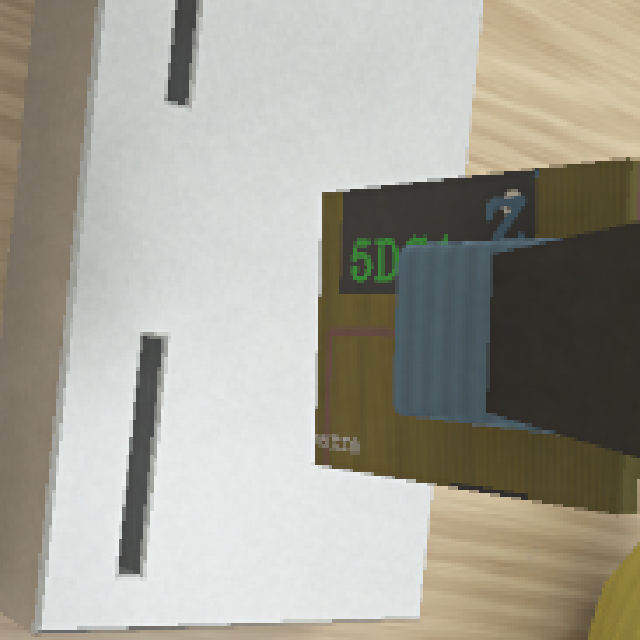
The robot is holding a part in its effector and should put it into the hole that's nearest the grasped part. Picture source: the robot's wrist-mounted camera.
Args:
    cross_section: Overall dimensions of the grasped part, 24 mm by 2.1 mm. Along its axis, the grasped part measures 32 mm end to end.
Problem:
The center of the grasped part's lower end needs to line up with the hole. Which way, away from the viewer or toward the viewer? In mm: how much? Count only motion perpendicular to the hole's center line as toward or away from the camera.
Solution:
4 mm toward

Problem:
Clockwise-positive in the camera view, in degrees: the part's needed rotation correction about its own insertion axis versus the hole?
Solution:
3.1°

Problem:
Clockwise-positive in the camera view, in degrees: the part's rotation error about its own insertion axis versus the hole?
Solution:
-3.1°

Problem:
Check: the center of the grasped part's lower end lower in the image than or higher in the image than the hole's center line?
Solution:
higher

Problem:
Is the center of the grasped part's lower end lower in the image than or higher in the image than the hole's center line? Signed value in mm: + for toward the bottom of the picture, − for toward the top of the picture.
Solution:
-15
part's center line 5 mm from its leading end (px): (363, 330)
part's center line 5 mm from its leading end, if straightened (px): (360, 332)
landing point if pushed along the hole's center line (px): (203, 316)
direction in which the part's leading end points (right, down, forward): [-0.54, -0.01, 0.84]
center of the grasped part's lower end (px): (325, 329)
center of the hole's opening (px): (142, 456)

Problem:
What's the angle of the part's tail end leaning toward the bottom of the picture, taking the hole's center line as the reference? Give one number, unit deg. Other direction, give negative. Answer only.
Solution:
-3.2
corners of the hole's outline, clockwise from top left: (144, 336), (165, 338), (140, 575), (119, 575)
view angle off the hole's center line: 29.5°
